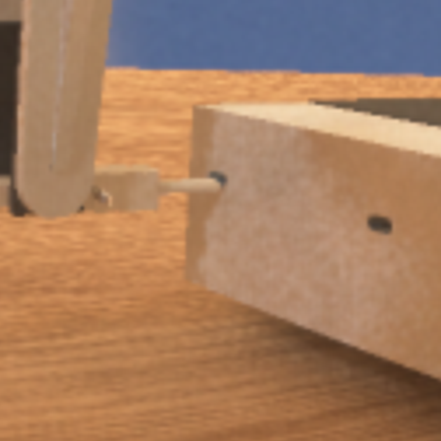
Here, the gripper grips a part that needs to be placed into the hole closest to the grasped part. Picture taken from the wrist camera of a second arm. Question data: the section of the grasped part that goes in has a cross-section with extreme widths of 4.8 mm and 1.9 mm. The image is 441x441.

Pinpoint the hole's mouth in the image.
(217, 178)
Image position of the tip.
(214, 185)
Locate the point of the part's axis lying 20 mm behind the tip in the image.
(113, 188)
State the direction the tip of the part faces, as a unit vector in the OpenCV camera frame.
[0.82, -0.02, 0.57]
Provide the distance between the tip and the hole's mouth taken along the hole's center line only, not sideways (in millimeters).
1
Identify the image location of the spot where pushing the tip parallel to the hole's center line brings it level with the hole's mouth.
(217, 184)
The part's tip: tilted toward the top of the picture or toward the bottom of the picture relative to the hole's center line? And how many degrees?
2° down
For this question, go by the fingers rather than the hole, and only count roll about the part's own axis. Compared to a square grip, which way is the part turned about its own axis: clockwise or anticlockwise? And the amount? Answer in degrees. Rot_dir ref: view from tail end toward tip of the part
Unclear from this view: somewhere between 37° clockwise and 15° anticlockwise. A closer look or another angle would help.
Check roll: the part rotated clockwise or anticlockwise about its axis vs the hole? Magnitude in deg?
Hard to tell from this view: somewhere between 23° clockwise and 29° anticlockwise. A closer look or another angle would help.
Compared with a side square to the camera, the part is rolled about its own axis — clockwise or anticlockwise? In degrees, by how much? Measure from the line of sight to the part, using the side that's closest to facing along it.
Unclear from this view: probably between 50° clockwise and 2° anticlockwise. A closer look or another angle would help.
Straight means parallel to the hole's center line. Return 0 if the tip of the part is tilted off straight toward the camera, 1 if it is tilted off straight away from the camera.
0
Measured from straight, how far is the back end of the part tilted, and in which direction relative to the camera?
11°, away from the camera
